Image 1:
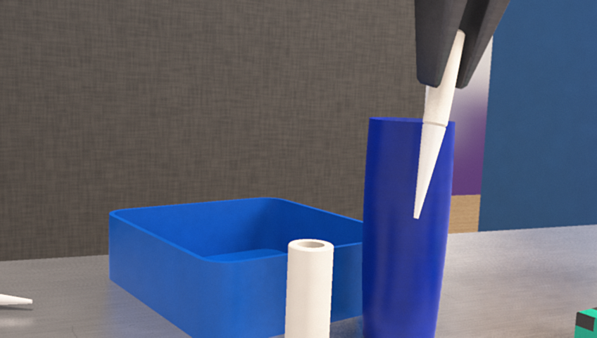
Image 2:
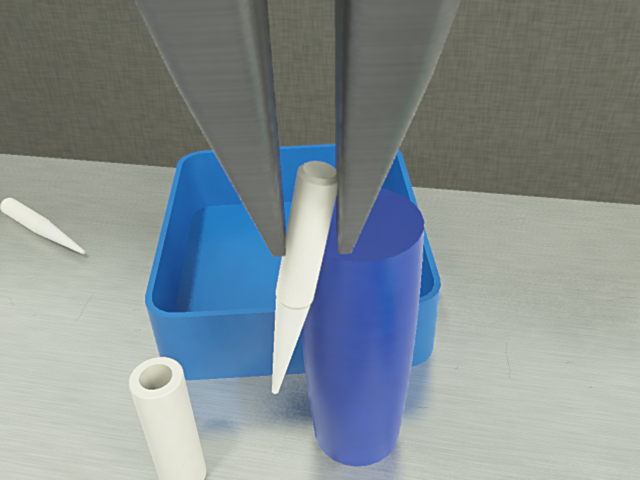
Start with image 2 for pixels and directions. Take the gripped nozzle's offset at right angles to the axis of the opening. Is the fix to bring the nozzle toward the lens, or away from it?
Away from the lens, 23 mm.
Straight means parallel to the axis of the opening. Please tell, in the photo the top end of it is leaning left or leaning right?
right
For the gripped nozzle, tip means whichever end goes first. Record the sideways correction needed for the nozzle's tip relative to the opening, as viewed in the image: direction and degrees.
Right, 11.4°
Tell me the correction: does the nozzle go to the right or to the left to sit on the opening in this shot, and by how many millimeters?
To the left, 31 millimeters
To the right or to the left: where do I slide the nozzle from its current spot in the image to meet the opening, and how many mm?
To the left, 31 mm
